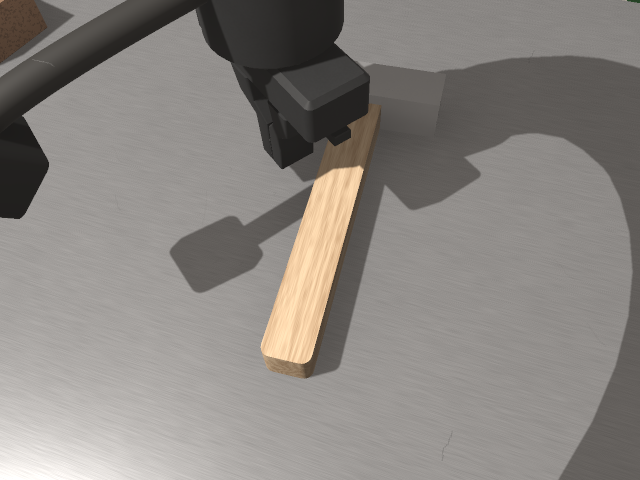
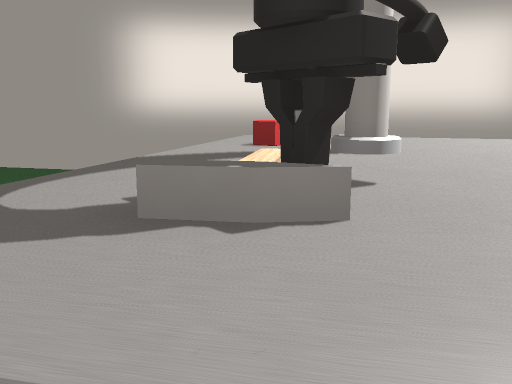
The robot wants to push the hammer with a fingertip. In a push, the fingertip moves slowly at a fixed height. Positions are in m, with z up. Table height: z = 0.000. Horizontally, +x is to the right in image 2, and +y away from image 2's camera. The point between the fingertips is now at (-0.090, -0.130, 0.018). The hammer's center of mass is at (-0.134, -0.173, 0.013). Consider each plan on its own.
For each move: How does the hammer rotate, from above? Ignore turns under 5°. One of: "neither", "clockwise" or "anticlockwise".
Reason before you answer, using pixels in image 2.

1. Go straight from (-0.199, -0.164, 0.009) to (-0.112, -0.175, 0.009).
Center of mass: (230, 187)
Path: (113, 191) to (270, 195)
The line of the push goes through the center of mass.
That leaves almost no lever to turn it.
Answer: neither

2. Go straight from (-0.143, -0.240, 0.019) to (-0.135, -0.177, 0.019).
Center of mass: (230, 187)
Path: (197, 200) to (228, 178)
The line of the push goes through the center of mass.
That leaves almost no lever to turn it.
Answer: neither

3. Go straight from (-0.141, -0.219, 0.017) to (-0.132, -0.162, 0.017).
Center of mass: (230, 187)
Path: (208, 196) to (234, 178)
The line of the push goes through the center of mass.
That leaves almost no lever to turn it.
Answer: neither
